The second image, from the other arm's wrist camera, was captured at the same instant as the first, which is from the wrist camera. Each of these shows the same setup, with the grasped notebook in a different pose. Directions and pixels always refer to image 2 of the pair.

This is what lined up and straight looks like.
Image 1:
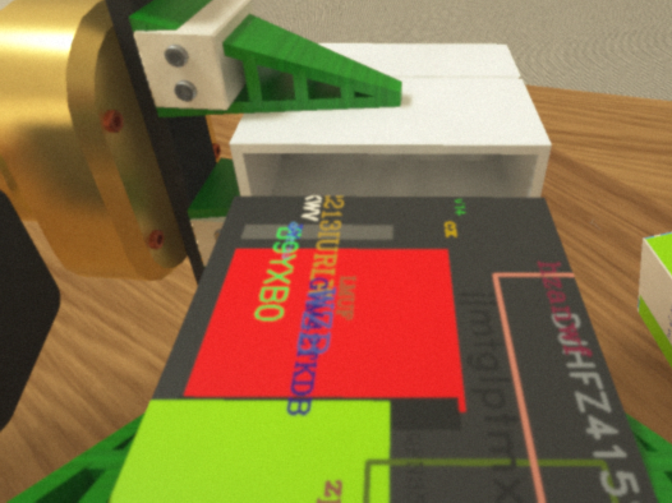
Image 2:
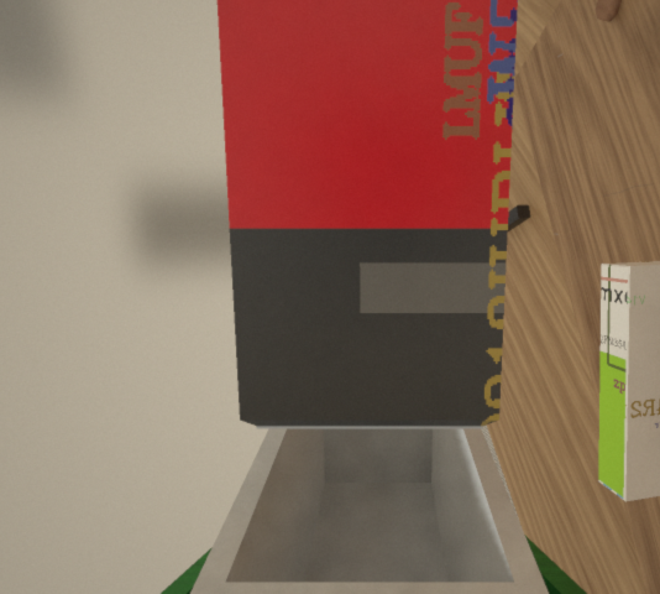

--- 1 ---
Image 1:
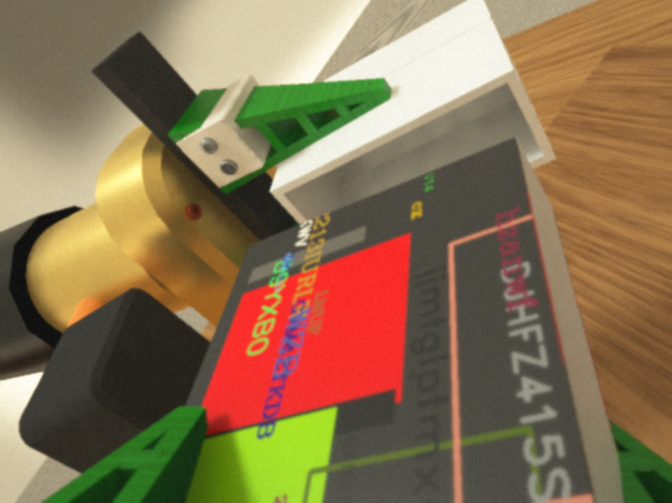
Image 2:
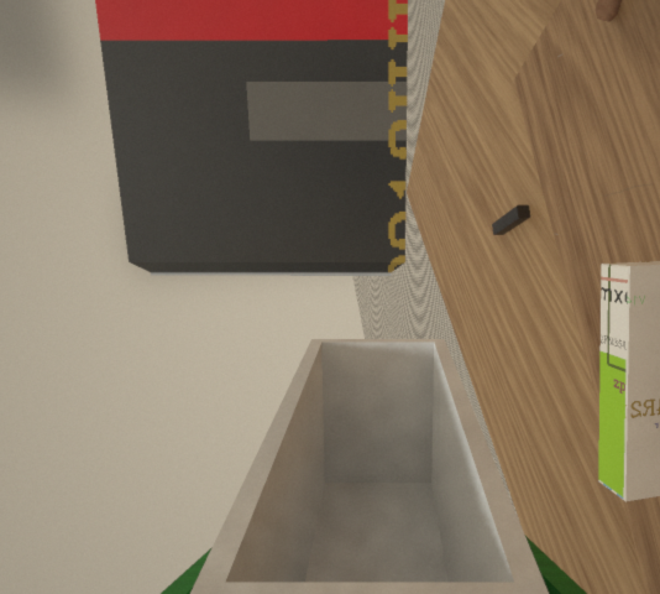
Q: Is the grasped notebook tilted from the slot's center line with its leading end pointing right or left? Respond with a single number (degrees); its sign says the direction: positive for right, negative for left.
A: 0.3

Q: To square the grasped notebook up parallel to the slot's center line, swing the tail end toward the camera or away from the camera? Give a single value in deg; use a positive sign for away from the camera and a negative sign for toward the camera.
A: 4.0

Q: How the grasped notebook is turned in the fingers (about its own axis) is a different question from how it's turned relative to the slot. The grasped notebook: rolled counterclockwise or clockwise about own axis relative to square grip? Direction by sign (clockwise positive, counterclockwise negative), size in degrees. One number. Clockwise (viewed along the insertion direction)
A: -30.1
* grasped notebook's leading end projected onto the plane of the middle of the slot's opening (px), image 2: (324, 410)
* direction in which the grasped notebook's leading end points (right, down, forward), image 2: [0.00, 0.97, 0.25]
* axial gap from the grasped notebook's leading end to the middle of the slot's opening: 26.3 mm

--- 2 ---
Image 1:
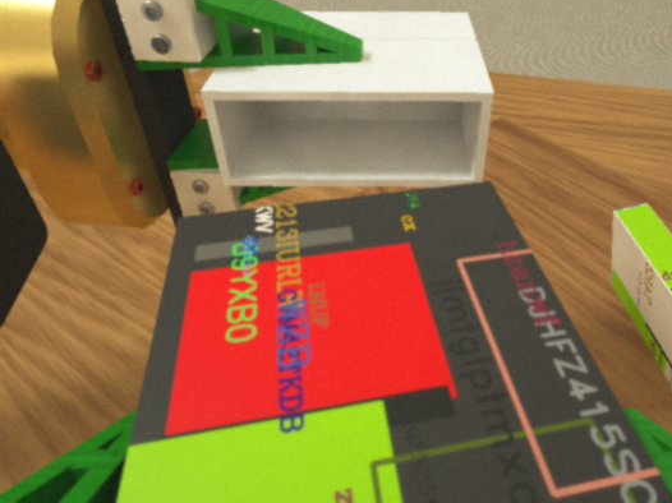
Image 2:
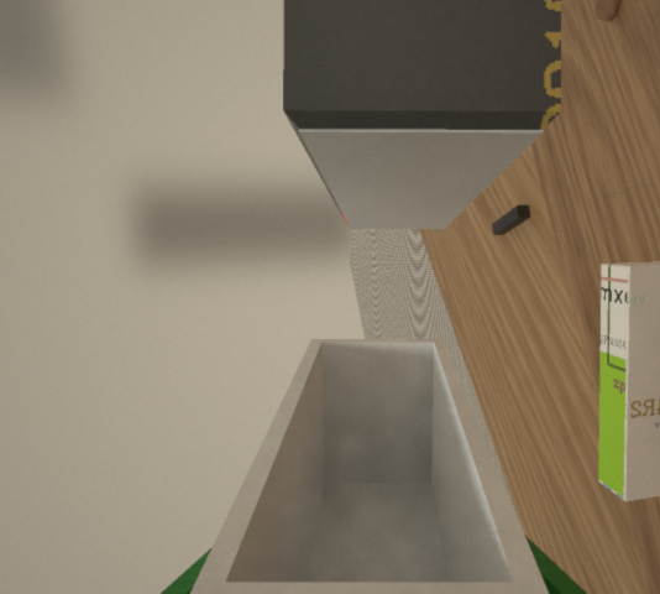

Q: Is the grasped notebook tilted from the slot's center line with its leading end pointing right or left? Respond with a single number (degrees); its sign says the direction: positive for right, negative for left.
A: -0.1

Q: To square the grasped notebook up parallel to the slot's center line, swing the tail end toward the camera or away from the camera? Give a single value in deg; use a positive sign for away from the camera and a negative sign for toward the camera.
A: -11.3

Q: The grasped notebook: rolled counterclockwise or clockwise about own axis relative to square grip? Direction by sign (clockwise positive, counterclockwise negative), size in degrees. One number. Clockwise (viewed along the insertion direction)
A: 0.0
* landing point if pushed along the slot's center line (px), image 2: (402, 407)
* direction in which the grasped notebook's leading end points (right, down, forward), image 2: [0.00, 1.00, -0.02]
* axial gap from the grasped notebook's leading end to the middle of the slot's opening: 29.0 mm
